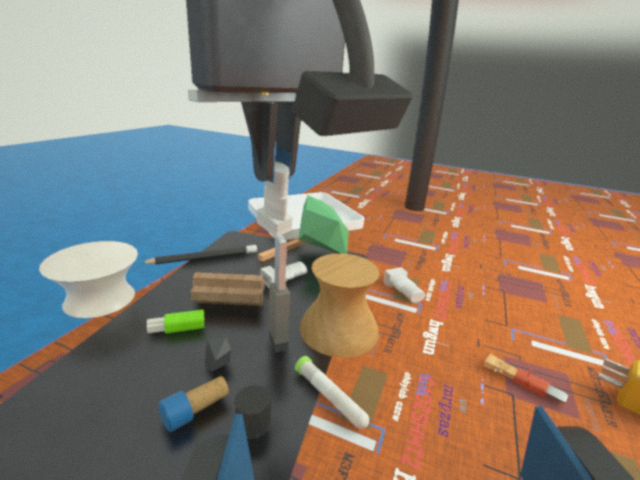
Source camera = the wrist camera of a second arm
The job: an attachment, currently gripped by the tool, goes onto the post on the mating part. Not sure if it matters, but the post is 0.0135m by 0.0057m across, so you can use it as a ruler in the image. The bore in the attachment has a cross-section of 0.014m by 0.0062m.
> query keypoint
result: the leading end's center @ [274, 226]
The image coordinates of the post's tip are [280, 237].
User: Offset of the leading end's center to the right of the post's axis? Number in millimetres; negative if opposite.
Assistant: -6
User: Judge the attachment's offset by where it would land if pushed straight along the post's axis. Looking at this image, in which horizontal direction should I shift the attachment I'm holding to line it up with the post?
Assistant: To the right.
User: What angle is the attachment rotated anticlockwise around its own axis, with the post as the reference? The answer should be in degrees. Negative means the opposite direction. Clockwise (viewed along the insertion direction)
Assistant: 24
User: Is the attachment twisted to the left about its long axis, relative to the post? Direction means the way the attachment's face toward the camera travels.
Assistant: no
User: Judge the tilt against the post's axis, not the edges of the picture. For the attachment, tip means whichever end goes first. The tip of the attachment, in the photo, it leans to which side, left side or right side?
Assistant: left
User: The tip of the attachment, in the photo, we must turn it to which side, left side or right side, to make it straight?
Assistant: right
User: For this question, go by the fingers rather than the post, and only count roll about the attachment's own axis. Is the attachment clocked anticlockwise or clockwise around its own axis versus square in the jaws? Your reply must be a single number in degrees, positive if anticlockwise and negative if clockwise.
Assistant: 1
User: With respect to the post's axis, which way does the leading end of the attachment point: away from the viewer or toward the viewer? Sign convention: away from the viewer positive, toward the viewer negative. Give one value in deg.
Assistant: 12
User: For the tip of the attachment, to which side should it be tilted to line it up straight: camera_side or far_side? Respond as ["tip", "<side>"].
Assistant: ["tip", "camera_side"]
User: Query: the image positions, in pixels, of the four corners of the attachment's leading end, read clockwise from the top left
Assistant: [256, 222], [272, 215], [292, 230], [275, 237]
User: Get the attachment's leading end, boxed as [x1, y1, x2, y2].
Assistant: [256, 215, 292, 237]
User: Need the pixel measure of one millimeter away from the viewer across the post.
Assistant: 0.5
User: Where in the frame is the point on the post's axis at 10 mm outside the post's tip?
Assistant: [281, 225]
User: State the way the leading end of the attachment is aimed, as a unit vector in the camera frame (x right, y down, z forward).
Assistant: [-0.12, 0.80, 0.59]
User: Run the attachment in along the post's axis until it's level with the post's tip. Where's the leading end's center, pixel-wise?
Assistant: [274, 235]
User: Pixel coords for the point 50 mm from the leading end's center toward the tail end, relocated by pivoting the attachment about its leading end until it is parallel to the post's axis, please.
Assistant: [275, 164]
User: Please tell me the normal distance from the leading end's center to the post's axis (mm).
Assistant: 6 mm
